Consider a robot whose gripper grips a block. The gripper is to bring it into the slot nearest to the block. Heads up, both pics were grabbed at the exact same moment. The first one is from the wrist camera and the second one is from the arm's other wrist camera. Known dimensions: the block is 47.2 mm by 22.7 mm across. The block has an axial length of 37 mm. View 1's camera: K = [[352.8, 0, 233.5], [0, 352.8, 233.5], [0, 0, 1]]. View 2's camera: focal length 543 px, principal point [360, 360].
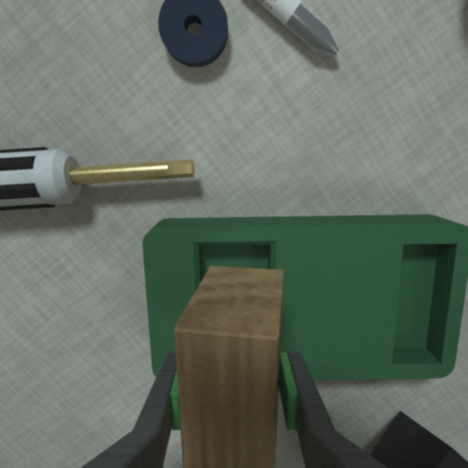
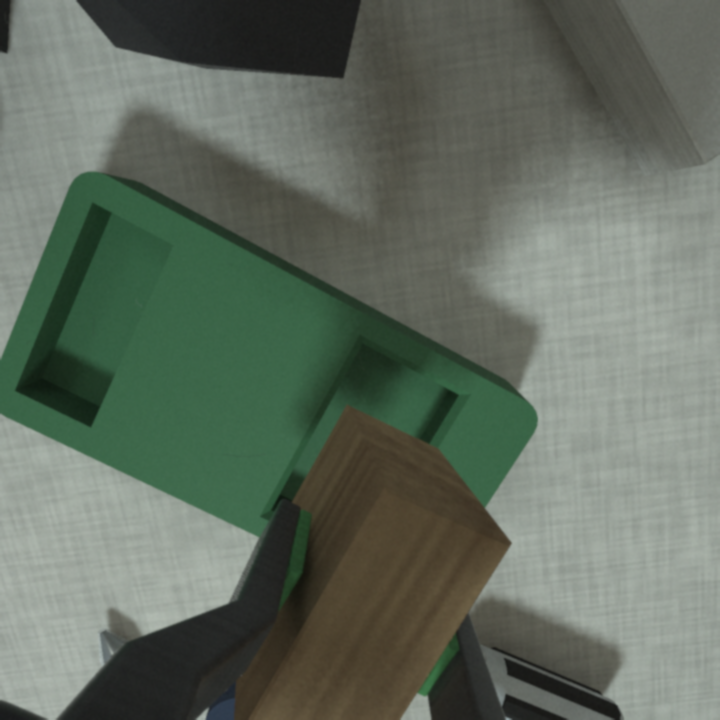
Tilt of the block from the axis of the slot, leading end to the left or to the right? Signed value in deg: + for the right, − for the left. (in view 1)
+9
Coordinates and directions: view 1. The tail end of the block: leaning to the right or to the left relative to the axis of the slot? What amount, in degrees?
Left, 9 deg
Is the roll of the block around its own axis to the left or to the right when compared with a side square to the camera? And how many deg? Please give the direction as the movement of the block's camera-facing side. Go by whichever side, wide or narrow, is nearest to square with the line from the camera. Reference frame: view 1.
Left, 11 deg
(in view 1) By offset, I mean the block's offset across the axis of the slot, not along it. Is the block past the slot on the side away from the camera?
No
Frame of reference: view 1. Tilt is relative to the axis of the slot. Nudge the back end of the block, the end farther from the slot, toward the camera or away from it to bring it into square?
Toward the camera
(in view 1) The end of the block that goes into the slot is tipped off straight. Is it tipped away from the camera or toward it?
toward
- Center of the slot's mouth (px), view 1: [235, 309]
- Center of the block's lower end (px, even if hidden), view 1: [246, 333]
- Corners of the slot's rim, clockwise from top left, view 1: [198, 247], [271, 246], [270, 366], [203, 367]
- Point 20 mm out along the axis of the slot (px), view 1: [236, 333]
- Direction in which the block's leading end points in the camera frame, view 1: [0.16, -0.29, 0.94]
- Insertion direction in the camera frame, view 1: [0.00, -0.23, 0.97]
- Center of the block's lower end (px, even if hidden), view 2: [339, 519]
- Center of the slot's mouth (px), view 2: [362, 457]
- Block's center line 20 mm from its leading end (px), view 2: [354, 577]
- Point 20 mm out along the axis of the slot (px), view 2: [362, 492]
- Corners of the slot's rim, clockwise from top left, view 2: [362, 345], [460, 397], [362, 558], [269, 513]
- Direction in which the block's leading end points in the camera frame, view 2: [-0.17, -0.24, 0.95]
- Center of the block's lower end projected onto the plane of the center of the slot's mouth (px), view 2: [343, 465]
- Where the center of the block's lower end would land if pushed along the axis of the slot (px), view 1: [243, 298]
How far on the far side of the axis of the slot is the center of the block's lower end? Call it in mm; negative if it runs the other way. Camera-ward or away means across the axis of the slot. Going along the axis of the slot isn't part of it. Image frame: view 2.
+2.5
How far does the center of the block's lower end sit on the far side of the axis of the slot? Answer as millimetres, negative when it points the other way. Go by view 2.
+2.5
